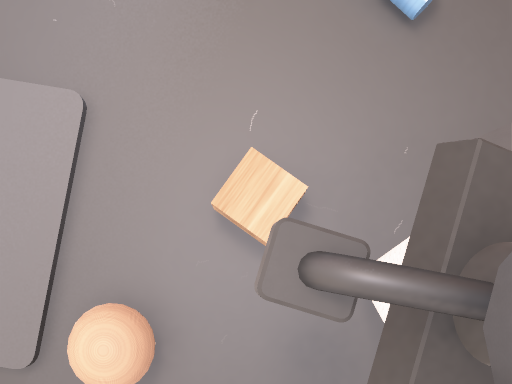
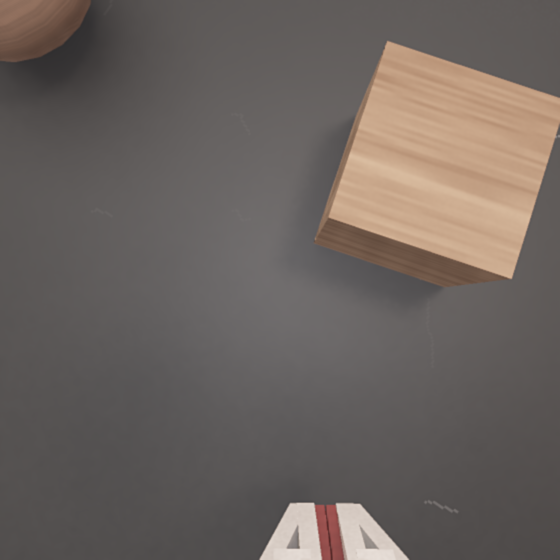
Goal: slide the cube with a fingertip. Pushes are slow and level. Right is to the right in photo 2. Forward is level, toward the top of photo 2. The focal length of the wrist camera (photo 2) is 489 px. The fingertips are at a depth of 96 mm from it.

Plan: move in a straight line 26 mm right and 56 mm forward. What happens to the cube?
It slides, and turns counterclockwise by about 15° (seen from above).

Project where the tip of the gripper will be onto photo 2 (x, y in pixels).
(451, 235)

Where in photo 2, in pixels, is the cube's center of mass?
(420, 182)
